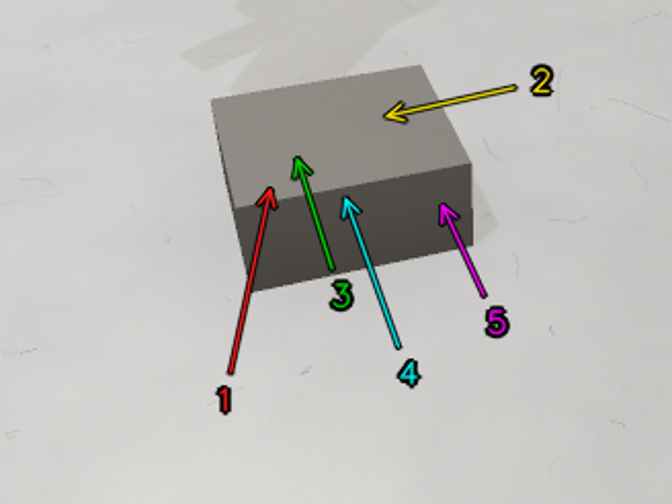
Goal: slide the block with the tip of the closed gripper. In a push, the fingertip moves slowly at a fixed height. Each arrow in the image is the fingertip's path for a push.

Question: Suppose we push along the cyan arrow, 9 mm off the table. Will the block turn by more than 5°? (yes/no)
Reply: no
